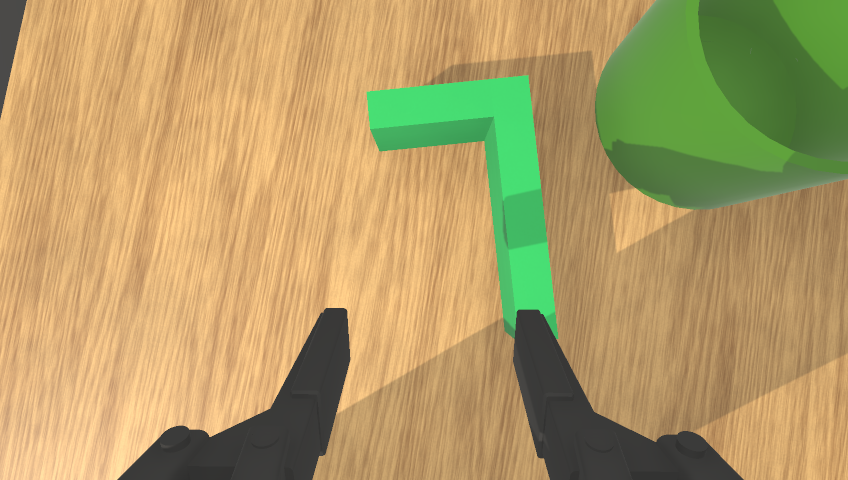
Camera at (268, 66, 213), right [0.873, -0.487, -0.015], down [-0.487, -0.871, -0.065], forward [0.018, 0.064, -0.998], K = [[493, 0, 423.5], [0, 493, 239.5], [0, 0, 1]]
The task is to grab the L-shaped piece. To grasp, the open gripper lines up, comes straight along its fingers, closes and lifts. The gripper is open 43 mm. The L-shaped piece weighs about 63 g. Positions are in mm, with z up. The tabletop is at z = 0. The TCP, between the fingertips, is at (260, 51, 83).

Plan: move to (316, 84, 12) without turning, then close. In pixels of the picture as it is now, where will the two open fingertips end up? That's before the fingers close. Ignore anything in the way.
(458, 175) and (563, 176)

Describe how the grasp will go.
It's held firmly, and lifts cleanly.

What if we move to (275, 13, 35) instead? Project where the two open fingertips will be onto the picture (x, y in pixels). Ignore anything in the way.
(459, 392) and (582, 393)

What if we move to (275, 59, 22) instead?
(399, 277) and (510, 278)
